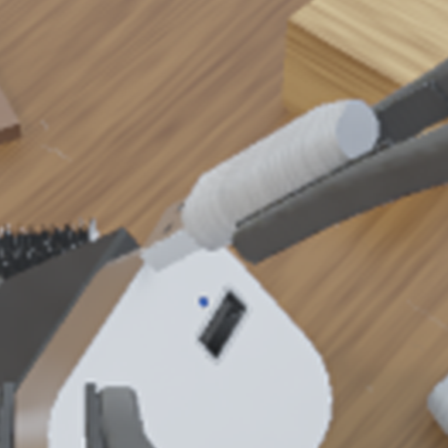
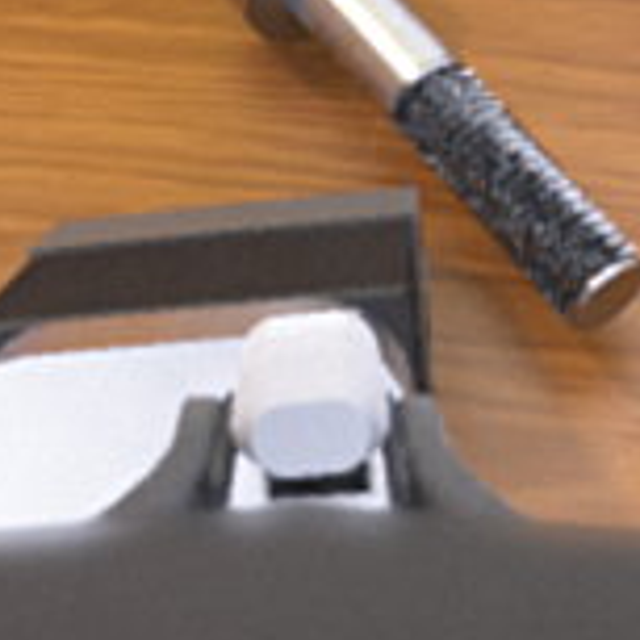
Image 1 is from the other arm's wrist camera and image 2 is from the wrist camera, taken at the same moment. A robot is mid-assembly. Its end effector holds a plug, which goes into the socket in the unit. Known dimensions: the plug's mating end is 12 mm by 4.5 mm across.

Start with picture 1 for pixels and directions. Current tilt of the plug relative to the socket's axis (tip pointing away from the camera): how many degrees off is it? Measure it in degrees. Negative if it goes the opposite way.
-2
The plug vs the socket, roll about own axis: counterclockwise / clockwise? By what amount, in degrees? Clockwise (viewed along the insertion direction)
0 degrees
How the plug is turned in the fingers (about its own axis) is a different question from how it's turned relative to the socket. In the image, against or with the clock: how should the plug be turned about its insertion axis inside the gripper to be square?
with the clock
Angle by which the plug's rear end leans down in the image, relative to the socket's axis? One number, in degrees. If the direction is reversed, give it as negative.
-5
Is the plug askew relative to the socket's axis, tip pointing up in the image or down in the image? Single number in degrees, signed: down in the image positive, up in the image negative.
+5
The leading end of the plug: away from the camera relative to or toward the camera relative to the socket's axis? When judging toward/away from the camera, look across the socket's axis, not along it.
Toward
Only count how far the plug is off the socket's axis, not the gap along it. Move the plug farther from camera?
Yes
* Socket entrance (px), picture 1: (223, 324)
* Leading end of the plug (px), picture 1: (161, 240)
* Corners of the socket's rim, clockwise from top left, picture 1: (229, 288), (247, 308), (216, 360), (197, 340)
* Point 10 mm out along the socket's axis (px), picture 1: (263, 310)
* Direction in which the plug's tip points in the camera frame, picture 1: [-0.57, 0.26, 0.78]
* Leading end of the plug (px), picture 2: (309, 332)
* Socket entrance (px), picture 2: (317, 477)
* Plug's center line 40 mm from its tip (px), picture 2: (310, 426)
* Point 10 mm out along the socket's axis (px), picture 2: (311, 509)
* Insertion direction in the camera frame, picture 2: [0.07, -0.33, 0.94]
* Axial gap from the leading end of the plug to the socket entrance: 1.5 mm
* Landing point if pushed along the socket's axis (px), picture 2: (310, 329)
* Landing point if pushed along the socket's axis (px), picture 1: (156, 242)
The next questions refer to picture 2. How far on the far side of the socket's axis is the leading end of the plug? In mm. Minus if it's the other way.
-17.6
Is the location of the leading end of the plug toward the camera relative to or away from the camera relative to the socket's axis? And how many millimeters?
Toward, 17.6 mm
